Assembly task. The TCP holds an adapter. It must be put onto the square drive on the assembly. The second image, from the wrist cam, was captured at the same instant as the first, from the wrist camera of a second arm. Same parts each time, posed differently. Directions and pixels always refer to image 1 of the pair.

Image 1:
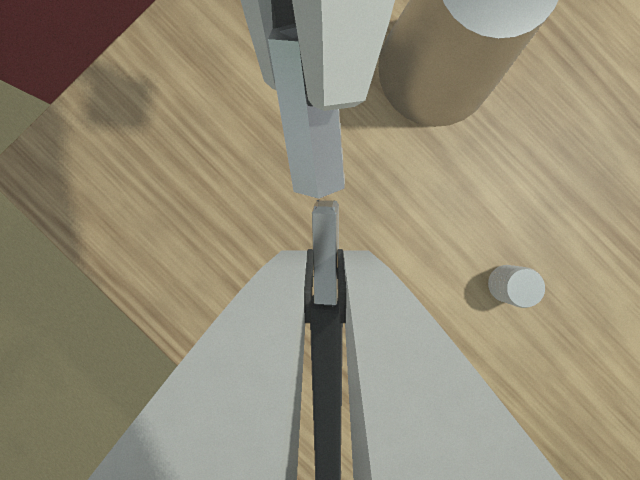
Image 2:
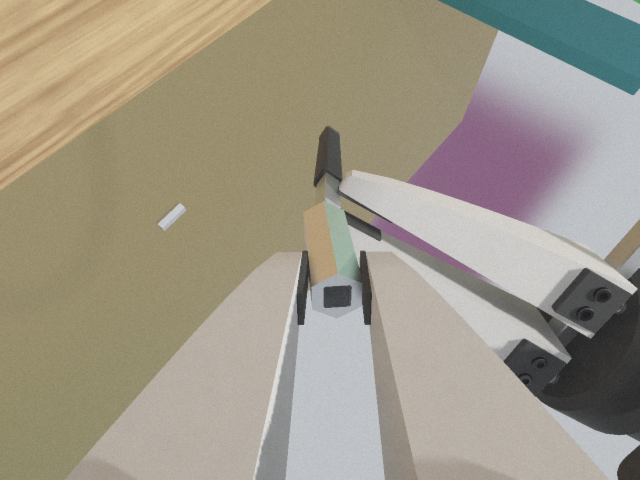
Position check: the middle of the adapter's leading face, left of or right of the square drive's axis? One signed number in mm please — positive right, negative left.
-1

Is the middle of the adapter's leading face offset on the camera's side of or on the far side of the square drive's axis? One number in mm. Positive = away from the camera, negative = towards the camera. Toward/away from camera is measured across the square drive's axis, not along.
0

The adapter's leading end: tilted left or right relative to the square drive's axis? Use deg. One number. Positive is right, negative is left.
5.1

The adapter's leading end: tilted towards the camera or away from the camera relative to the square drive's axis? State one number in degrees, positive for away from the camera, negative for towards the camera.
10.0

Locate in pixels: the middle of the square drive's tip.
x=325, y=203

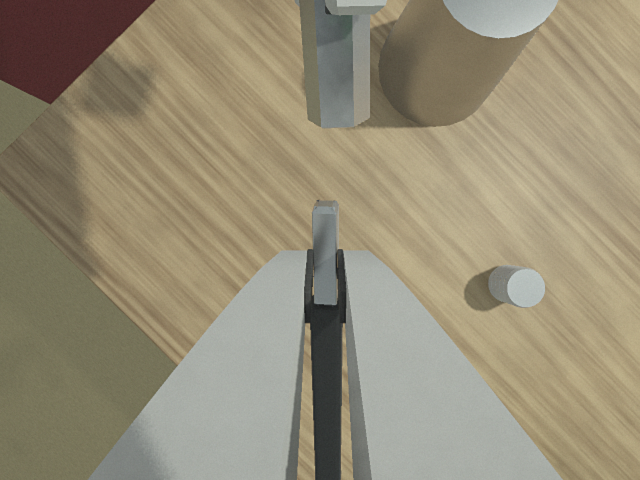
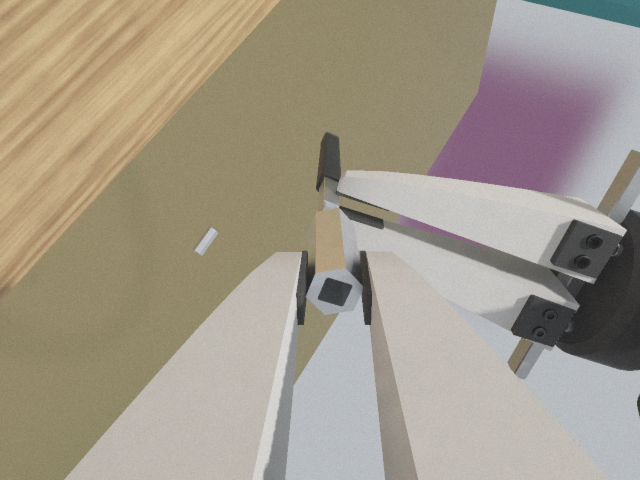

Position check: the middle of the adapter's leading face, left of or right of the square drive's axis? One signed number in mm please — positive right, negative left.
3

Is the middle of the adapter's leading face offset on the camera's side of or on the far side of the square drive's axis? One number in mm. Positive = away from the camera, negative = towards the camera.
0

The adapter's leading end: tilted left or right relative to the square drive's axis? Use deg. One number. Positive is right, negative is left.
2.3

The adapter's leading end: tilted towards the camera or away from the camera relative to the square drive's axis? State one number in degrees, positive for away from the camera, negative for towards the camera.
2.6

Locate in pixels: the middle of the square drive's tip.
x=325, y=203
